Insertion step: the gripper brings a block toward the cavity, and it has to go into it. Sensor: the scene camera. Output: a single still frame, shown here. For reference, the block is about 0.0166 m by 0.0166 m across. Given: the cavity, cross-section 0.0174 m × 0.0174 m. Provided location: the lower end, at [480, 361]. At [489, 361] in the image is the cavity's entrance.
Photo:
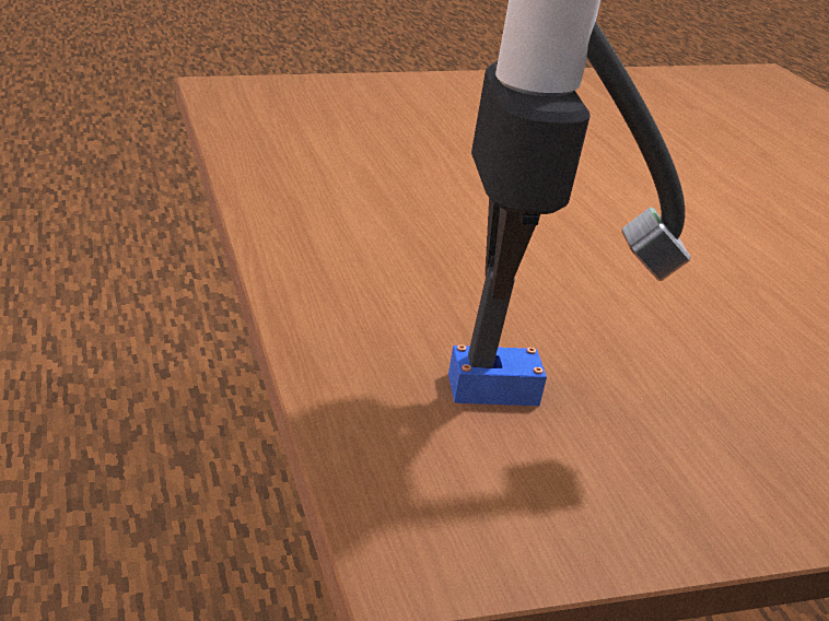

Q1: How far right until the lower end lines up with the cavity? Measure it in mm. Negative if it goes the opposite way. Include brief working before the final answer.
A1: Lower end at [480, 361], cavity at [489, 361]
Gap along the axis ≈ 0.5 mm
Pushed straight in, it lands at [480, 361]
Its miss has a component of 8.8 px left
Scale that way ≈ 1.4 px/mm
Offset = 8.8 / 1.4 = 6.3 mm
Final answer: 6.3
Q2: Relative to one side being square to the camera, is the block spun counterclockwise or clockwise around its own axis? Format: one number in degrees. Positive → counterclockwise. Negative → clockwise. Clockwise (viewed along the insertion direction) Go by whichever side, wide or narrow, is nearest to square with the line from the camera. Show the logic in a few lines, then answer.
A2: Across its lower end, its midline runs from [469, 360] to [491, 362]
Square to the camera, that would run from [469, 358] to [491, 363]
So it's rolled about 16° counterclockwise
Final answer: 16
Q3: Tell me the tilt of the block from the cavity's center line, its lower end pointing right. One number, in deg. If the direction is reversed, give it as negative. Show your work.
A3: Lower end at [480, 361]
50 mm back along its center line: [494, 302]
If it were straight, that would be at [491, 301]
The difference has a component of 2.7 px right
At about 1.47 px/mm, that's 2.7 / 1.47 = 1.8 mm
Its rear end leans asin(1.8 / 50) = 2° that way, so its lower end points left
Final answer: -2
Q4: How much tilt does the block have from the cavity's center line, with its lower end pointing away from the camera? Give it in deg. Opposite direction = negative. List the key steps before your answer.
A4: If it were straight, the block would be seen about 57° from end-on
It's seen about 57° from end-on
Its rear end leans 57 - 57 = 0°
Final answer: 0
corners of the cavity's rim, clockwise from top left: [475, 354], [499, 355], [503, 368], [479, 367]
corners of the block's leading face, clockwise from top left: [467, 354], [489, 355], [493, 368], [470, 367]
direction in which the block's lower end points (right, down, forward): [-0.08, 0.78, 0.63]
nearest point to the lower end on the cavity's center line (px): [489, 360]
